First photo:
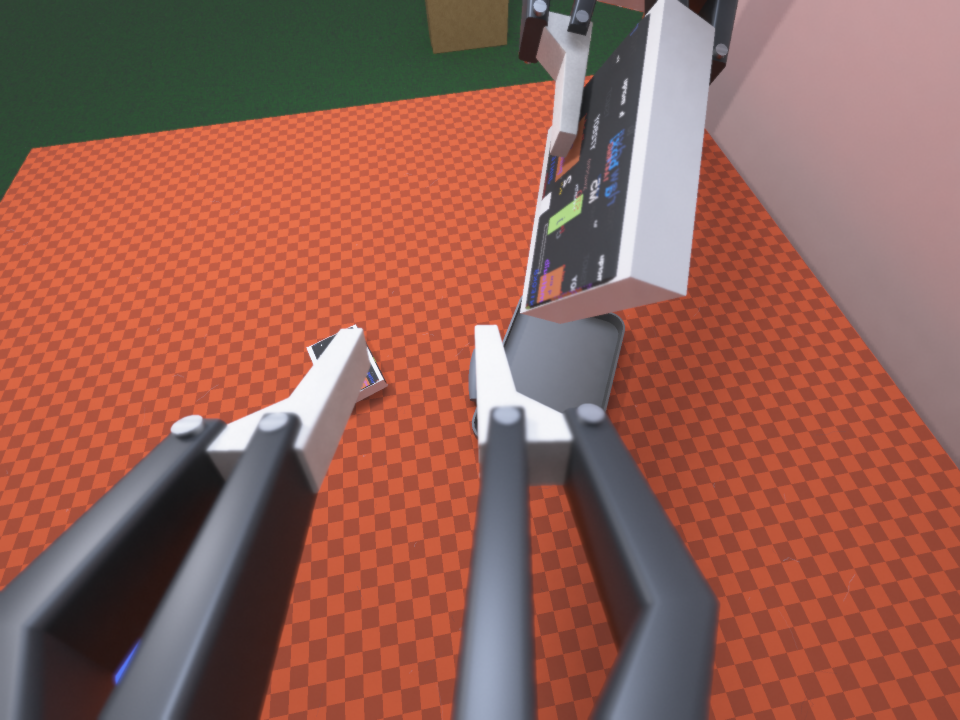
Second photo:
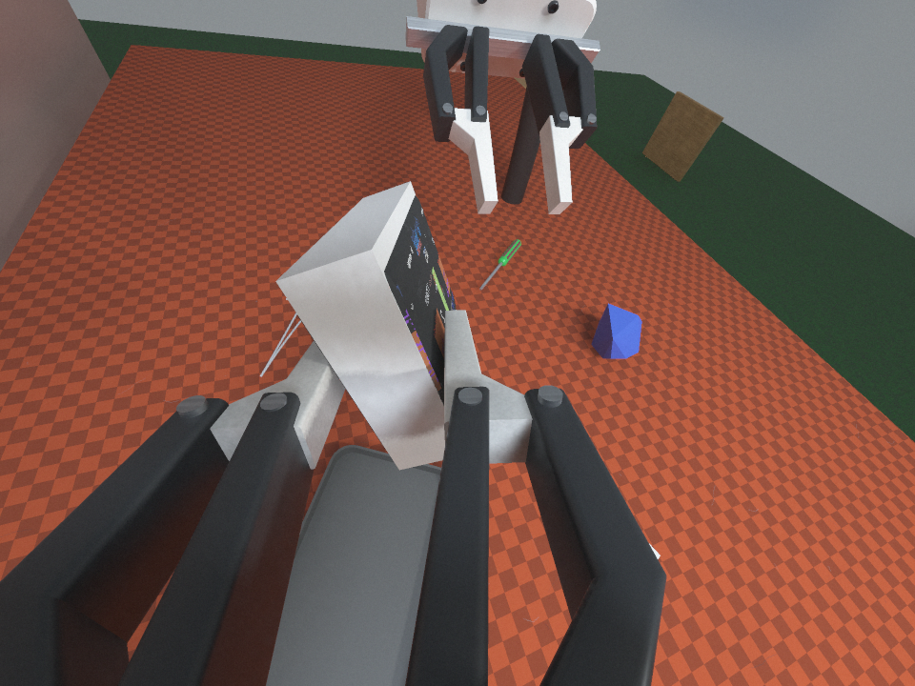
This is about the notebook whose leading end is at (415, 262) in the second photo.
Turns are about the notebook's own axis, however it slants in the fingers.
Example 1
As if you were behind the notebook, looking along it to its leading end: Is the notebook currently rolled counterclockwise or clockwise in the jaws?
counterclockwise
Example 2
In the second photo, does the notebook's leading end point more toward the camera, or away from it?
away
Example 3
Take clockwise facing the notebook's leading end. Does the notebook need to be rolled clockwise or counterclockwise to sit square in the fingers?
counterclockwise
